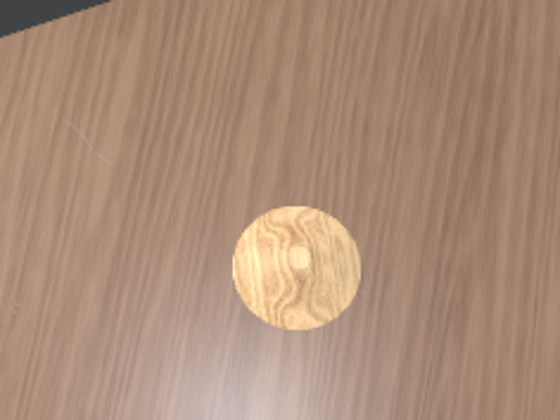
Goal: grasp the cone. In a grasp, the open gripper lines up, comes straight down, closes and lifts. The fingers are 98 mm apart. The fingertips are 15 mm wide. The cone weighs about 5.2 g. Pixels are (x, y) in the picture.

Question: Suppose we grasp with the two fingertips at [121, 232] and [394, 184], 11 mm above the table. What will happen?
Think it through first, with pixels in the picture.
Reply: Way in: clear.
Between the pads: nothing. They close 5 mm short of it.
Answer: The fingers miss it, and close on air.
